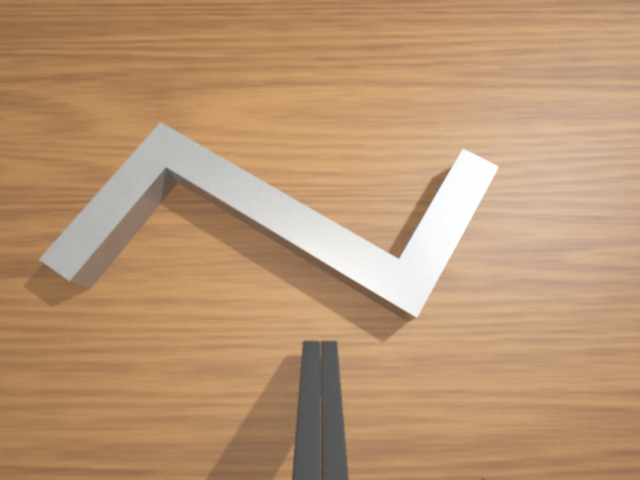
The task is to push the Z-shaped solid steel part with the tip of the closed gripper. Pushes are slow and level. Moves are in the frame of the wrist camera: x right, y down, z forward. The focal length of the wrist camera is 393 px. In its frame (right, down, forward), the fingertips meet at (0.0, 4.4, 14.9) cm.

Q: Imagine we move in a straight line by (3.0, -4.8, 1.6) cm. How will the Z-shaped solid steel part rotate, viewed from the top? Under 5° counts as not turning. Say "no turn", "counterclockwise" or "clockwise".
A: counterclockwise

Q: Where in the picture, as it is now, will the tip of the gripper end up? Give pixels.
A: (391, 230)

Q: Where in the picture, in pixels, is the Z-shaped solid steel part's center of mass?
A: (279, 218)

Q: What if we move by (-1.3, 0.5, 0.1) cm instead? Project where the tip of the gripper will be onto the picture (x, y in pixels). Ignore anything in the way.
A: (285, 367)
